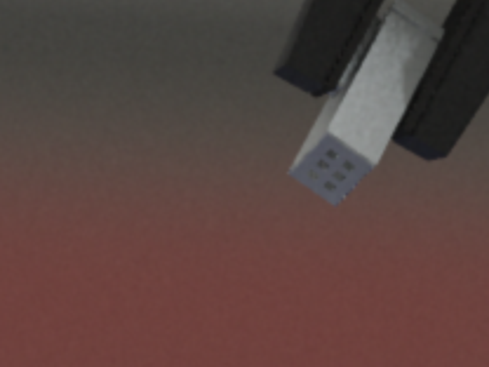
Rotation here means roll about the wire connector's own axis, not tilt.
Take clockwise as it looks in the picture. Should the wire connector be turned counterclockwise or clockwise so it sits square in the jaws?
Counterclockwise

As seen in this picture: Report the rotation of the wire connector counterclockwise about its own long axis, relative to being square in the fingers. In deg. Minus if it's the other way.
-4

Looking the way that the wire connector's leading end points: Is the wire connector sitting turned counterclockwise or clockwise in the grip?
Counterclockwise
